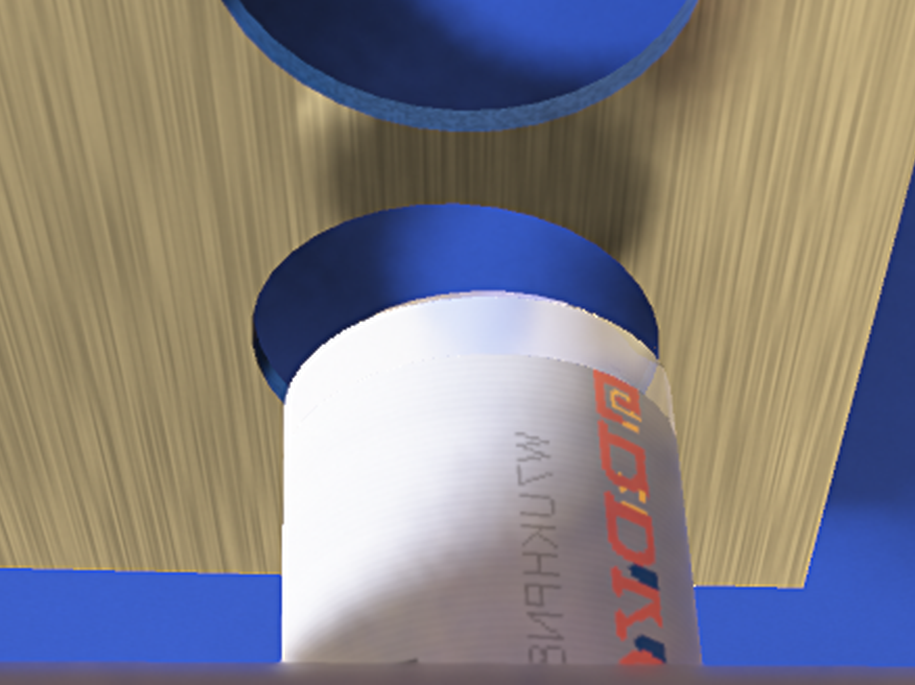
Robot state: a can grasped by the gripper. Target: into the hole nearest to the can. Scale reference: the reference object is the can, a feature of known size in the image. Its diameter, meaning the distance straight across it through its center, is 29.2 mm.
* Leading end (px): (478, 391)
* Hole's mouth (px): (456, 348)
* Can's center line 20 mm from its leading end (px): (490, 623)
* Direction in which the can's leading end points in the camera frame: [-0.08, -0.85, 0.52]
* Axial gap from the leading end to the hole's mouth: 10.2 mm
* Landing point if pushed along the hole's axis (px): (482, 292)

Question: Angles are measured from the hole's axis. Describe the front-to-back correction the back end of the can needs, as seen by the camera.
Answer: Leaning toward the camera

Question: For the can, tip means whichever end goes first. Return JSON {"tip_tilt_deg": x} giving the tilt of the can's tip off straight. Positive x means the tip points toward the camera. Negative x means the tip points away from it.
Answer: {"tip_tilt_deg": 5}

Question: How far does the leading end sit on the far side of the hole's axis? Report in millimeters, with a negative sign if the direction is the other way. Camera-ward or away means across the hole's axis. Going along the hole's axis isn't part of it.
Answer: -7.0

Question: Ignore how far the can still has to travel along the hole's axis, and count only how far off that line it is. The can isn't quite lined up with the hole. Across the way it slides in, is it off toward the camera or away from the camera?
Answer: toward

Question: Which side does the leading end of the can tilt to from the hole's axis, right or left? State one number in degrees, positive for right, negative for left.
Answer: -4

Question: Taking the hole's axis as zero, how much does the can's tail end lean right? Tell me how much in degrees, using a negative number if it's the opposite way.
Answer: 4

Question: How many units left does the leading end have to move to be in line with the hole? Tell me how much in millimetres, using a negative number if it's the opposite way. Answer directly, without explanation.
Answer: 1.9

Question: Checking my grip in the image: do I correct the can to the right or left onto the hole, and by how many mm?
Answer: Left, 1.9 mm
